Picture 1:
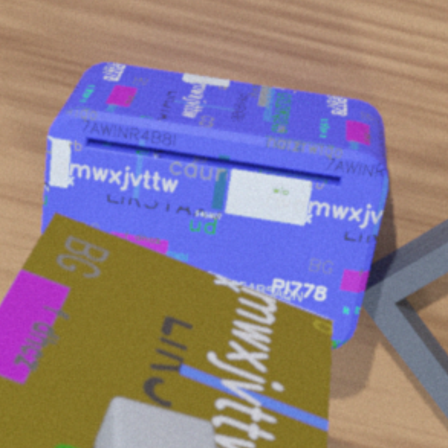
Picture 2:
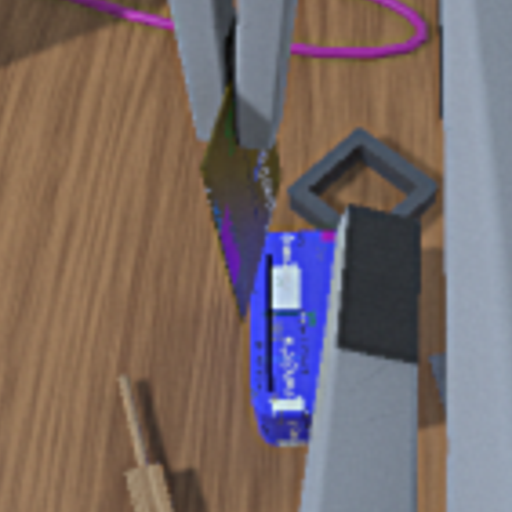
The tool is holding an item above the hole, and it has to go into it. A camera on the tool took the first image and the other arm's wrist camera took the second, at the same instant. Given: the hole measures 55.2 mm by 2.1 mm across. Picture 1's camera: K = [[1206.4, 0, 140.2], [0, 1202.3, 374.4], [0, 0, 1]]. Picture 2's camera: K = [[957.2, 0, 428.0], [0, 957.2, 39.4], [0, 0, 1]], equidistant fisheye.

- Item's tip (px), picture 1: [194, 267]
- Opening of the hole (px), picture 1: [212, 162]
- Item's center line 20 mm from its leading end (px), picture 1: [179, 317]
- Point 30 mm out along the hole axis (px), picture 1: [197, 218]
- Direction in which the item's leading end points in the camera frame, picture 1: [0.16, -0.49, 0.85]
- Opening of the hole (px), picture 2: [269, 319]
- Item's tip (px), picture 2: [262, 248]
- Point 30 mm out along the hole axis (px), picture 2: [262, 281]
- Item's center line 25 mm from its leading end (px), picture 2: [254, 207]
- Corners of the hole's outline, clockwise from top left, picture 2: [265, 254], [271, 254], [273, 390], [267, 390]
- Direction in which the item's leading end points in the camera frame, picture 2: [-0.05, 0.66, 0.75]
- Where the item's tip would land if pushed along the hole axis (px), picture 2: [272, 315]
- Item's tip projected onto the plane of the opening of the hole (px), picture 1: [219, 168]

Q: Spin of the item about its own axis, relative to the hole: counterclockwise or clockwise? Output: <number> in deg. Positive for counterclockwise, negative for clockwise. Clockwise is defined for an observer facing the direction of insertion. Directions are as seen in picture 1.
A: -13

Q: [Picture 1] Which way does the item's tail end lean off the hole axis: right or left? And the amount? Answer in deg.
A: 1° left

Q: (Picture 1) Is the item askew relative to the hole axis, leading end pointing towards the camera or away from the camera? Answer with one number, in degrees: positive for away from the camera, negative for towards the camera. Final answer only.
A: 1

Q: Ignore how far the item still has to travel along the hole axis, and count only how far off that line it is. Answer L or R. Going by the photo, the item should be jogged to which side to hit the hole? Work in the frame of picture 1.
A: L

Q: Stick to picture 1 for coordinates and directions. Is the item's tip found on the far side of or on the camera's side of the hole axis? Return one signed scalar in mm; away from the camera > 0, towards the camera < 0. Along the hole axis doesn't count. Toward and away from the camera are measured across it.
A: 1.0
